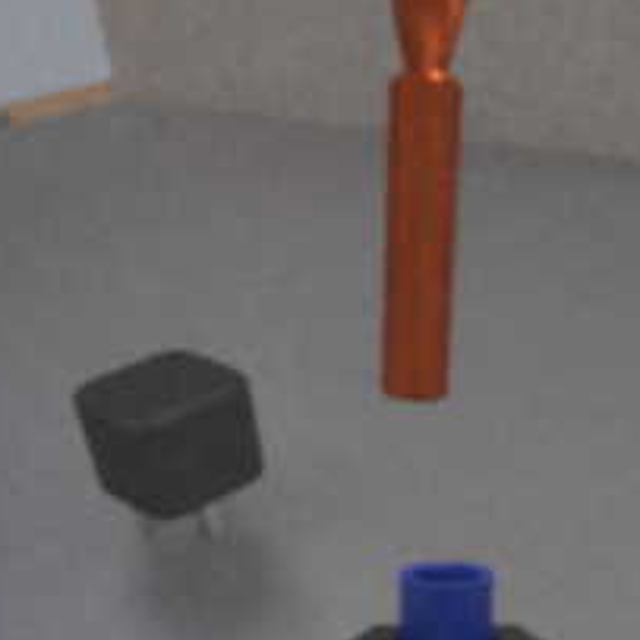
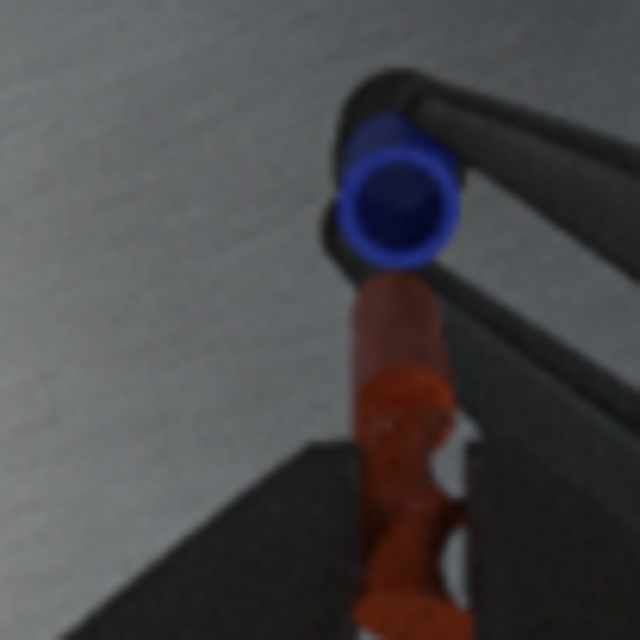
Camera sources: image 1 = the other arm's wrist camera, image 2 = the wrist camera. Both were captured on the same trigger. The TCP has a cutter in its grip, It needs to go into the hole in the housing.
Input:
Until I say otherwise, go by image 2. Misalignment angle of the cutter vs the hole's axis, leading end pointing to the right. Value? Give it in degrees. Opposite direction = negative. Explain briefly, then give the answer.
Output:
Leading end at (395,312)
50 mm back along its center line: (408,478)
If it were straight, that would be at (391,504)
The difference has a component of 17.4 px to the right
At about 13.48 px/mm, that's 17.4 / 13.48 = 1.3 mm
Its back end leans asin(1.3 / 50) = 1° that way, so its leading end points to the left
Answer: -1
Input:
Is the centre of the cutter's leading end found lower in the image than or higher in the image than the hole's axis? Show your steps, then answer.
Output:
Leading end at (395,312), hole at (399,208)
Gap along the axis ≈ 23.1 mm
Pushed straight in, it lands at (396,251)
Its miss has a component of 43.2 px toward the bottom of the picture
Scale that way ≈ 9.2 px/mm
Offset = 43.2 / 9.2 = 4.7 mm
Answer: lower
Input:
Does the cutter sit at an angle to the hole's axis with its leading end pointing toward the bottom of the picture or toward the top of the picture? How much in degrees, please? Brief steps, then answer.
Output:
Leading end at (395,312)
50 mm back along its center line: (408,478)
If it were straight, that would be at (391,504)
The difference has a component of 25.5 px toward the top of the picture
At about 12.57 px/mm, that's 25.5 / 12.57 = 2.0 mm
Its back end leans asin(2.0 / 50) = 2° that way, so its leading end points toward the bottom of the picture
Answer: down, 2 degrees
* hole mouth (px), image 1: (446,573)
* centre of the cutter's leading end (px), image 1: (414,398)
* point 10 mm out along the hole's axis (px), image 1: (446,499)
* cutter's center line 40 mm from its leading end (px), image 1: (428,22)
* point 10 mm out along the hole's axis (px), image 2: (398,231)
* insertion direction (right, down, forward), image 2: [0.01, -0.44, 0.90]
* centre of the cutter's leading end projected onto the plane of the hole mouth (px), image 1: (416,577)
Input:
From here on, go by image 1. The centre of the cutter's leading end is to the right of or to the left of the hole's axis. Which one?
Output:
left
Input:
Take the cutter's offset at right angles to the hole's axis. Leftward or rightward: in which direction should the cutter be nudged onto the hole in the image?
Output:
Rightward
